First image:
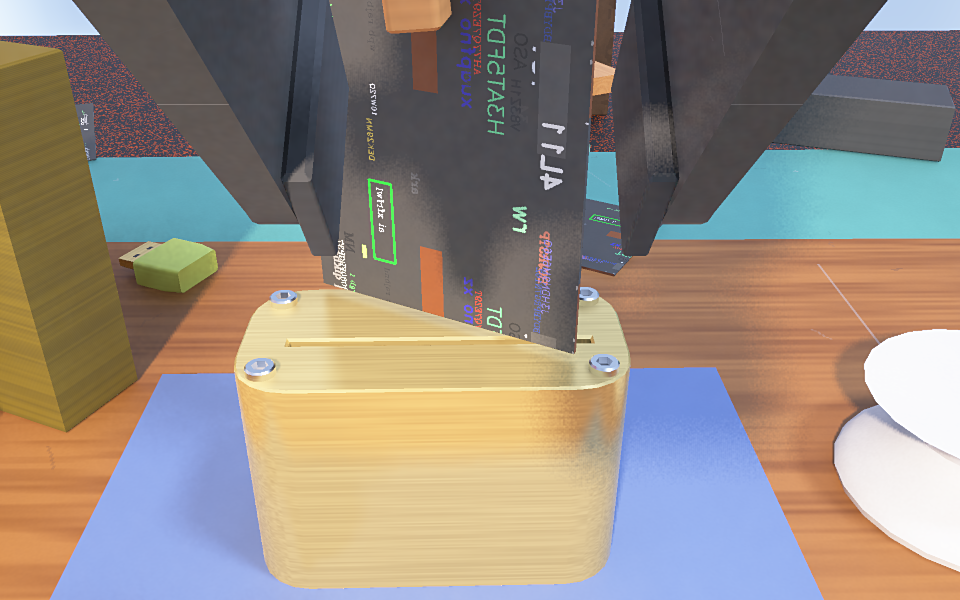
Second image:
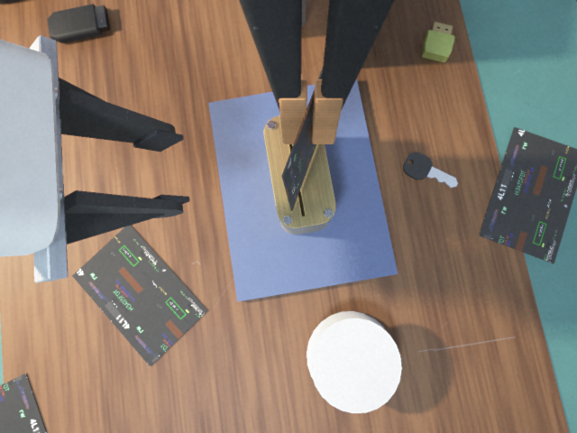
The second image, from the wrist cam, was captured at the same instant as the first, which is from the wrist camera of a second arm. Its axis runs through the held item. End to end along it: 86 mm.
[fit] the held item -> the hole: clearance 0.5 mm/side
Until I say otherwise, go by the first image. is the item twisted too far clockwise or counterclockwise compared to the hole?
clockwise
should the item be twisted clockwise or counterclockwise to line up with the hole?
counterclockwise
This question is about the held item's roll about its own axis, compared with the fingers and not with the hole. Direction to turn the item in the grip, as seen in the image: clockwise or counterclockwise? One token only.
counterclockwise
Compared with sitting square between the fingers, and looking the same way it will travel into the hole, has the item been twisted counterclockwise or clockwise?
clockwise
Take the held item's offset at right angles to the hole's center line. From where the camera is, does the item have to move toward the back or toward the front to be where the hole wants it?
front
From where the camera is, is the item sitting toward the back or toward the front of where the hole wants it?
back
